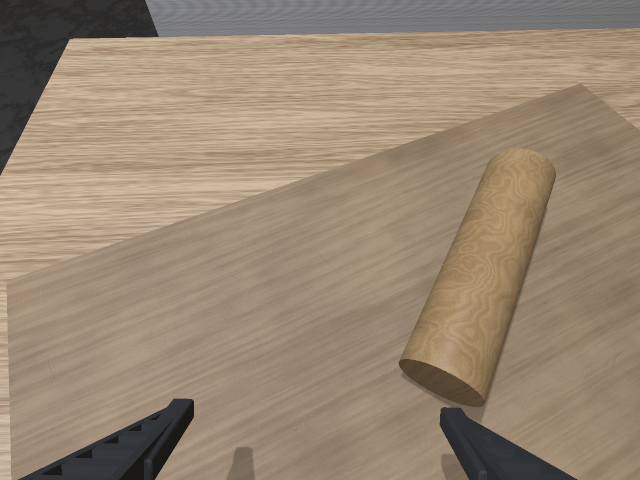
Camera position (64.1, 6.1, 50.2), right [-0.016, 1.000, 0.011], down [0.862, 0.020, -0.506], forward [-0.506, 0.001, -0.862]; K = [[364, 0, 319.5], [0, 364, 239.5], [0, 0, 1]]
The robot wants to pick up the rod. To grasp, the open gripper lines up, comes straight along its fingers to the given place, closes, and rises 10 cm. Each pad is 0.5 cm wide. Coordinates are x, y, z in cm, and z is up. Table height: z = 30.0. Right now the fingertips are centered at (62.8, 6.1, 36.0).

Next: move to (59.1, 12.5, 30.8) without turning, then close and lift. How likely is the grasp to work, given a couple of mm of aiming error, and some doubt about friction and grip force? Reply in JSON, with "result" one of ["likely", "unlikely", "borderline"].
{"result": "likely"}

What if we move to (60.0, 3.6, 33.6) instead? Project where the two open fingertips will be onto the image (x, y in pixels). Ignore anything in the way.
(164, 343) and (357, 349)

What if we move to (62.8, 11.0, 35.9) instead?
(329, 411) and (573, 419)

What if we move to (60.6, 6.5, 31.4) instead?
(236, 369) and (412, 375)

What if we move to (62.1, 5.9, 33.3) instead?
(209, 395) and (412, 402)
